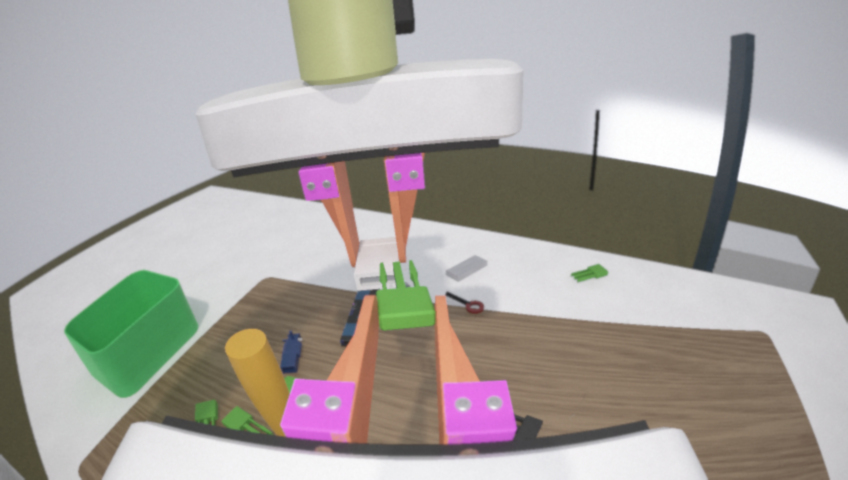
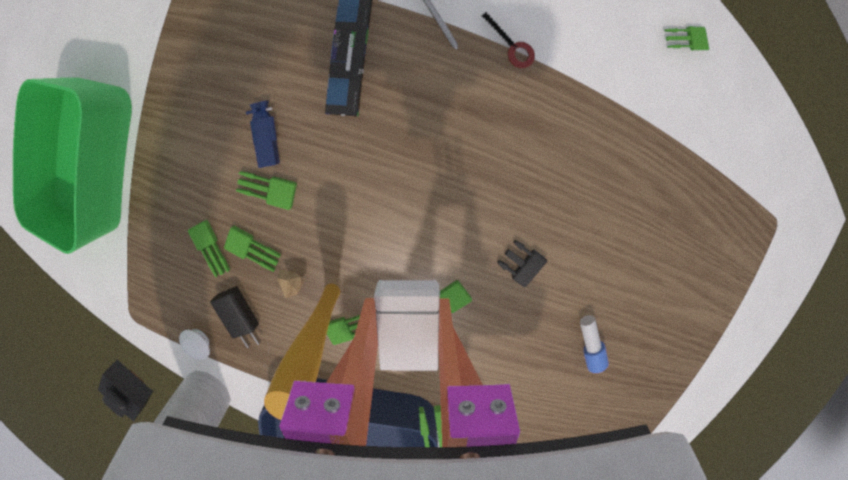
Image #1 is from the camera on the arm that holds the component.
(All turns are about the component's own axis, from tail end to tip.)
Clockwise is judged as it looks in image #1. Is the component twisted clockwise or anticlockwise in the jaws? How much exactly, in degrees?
anticlockwise, 0.3 degrees
